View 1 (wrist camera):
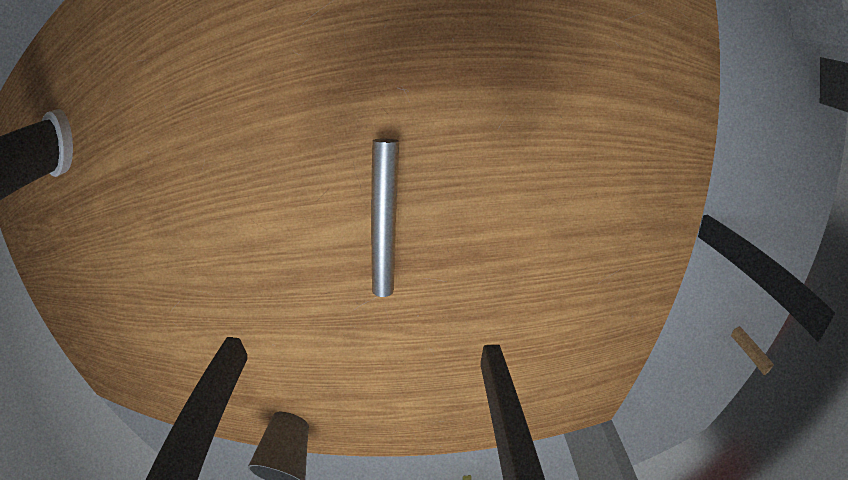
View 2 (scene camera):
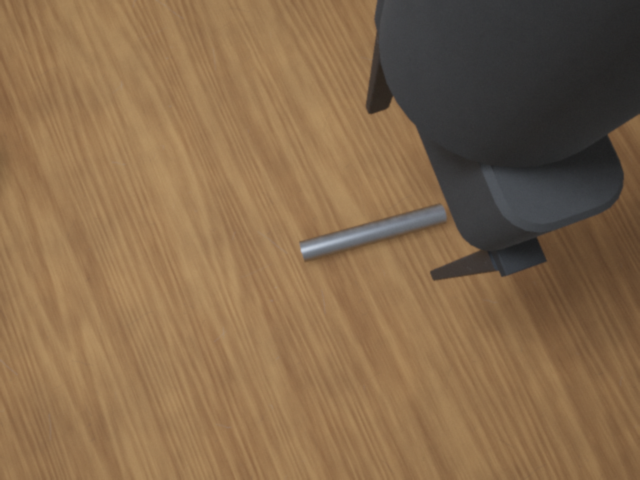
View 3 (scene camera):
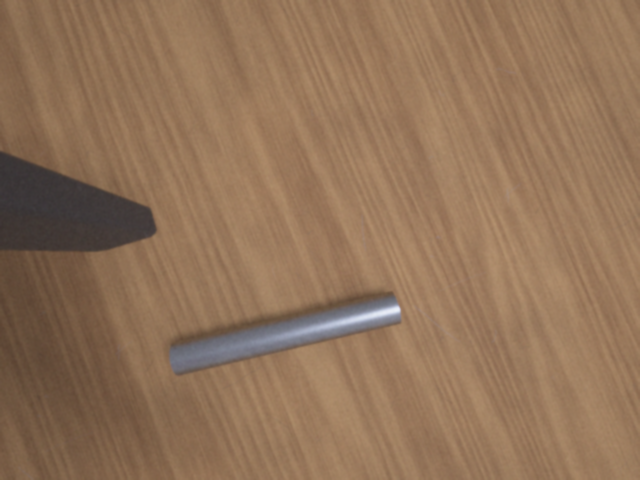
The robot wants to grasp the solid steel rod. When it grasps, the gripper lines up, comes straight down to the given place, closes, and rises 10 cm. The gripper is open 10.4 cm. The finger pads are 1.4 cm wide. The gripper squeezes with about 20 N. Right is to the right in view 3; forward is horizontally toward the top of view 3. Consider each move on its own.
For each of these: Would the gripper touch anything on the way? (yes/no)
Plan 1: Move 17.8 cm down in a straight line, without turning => yes
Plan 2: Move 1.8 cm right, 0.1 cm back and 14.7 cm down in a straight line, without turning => no
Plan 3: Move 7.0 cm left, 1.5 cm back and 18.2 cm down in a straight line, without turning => yes
